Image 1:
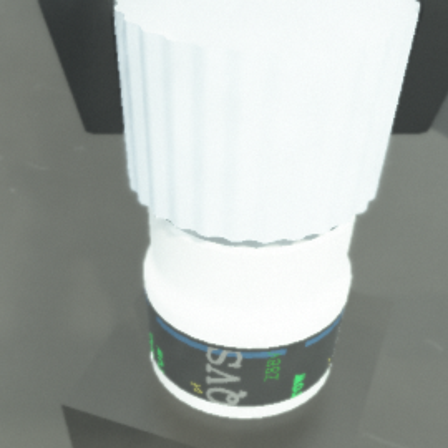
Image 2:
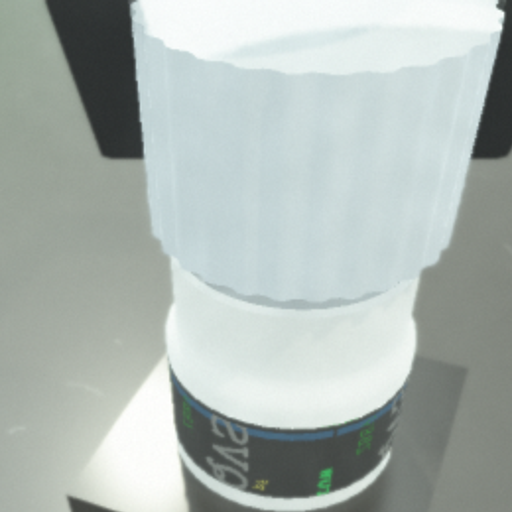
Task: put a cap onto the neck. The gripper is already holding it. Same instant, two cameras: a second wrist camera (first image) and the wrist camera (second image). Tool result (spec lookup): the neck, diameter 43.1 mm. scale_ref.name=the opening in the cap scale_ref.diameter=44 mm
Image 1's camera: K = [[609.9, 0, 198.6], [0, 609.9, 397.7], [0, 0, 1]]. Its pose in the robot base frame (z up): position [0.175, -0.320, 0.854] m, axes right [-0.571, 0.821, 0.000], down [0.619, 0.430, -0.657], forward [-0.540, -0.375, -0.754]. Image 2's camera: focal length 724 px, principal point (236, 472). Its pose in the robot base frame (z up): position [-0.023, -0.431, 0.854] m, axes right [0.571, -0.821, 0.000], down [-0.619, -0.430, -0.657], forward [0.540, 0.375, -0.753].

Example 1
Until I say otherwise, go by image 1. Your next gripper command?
It's lined up and straight, so push it straight on.
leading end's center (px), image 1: (252, 170)
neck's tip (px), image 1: (252, 188)
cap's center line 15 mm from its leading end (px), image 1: (257, 93)
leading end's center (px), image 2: (300, 213)
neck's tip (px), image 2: (296, 236)
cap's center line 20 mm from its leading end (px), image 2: (309, 85)
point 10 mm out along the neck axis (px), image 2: (300, 179)
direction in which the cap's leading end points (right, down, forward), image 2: [0.00, 0.66, 0.75]
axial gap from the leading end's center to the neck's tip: 4.1 mm
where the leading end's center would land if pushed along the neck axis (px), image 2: (298, 235)
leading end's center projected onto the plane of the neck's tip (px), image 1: (250, 189)

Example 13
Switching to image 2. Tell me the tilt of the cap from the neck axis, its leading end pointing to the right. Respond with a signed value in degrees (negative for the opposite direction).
0.0
